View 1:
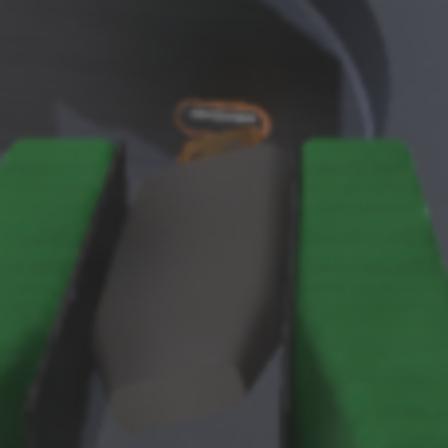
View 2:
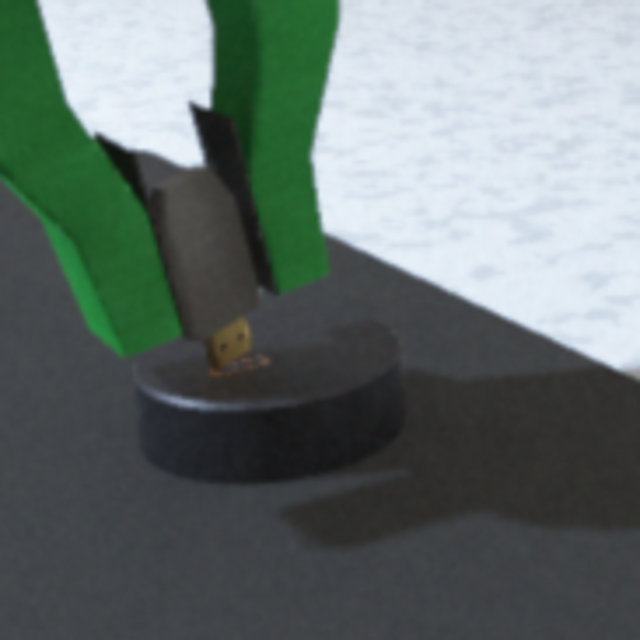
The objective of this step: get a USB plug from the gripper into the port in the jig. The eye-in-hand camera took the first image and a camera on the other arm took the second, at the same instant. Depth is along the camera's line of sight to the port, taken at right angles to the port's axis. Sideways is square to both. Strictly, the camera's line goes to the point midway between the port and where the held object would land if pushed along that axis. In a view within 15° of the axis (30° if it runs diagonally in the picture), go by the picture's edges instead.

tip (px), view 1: x=222, y=143
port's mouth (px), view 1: x=221, y=120
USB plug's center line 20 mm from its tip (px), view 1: x=198, y=279
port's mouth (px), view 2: x=239, y=366
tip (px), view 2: x=232, y=358
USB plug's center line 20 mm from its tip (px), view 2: x=200, y=247
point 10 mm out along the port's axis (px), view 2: x=234, y=308
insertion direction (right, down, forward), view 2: [0.00, 0.96, 0.27]
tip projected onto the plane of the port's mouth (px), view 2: x=232, y=363
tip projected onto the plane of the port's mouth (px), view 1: x=224, y=138
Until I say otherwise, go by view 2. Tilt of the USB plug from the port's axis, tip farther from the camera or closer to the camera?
farther
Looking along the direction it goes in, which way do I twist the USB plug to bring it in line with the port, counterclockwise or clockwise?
Twist it 16.9° clockwise.
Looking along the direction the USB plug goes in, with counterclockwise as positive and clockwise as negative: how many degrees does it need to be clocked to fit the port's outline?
-16.9°
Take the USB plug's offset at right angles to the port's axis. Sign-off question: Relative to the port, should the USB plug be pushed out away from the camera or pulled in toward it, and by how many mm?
In toward the camera, 2 mm
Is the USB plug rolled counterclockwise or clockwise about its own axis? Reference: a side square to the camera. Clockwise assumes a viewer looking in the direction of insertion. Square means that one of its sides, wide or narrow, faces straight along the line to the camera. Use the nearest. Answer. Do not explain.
counterclockwise
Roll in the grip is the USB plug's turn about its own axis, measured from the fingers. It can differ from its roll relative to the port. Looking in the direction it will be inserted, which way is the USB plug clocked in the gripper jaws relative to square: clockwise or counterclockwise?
Counterclockwise
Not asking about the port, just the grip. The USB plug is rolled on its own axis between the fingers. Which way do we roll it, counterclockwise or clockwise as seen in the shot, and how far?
Clockwise, 16.9°
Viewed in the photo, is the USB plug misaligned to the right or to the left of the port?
Left
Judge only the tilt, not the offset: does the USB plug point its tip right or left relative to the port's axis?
right
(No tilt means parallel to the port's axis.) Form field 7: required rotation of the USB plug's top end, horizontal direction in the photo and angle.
Right, 9.3°
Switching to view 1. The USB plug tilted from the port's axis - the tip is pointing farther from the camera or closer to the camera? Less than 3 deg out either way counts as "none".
farther
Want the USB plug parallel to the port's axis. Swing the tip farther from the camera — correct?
no
